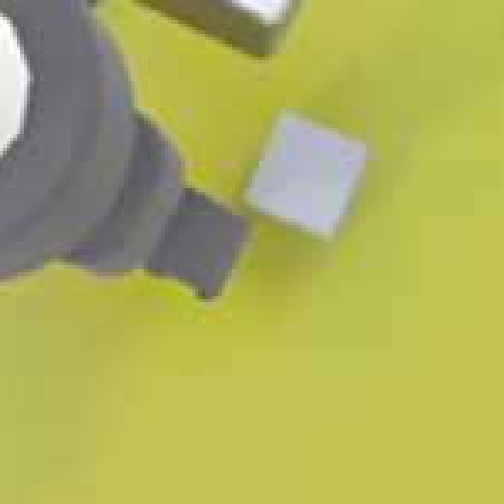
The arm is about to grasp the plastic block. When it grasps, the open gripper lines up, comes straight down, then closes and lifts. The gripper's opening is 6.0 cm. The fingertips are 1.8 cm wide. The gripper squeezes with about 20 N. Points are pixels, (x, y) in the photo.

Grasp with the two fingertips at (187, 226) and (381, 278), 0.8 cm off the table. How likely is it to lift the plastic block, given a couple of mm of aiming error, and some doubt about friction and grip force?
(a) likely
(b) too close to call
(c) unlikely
c
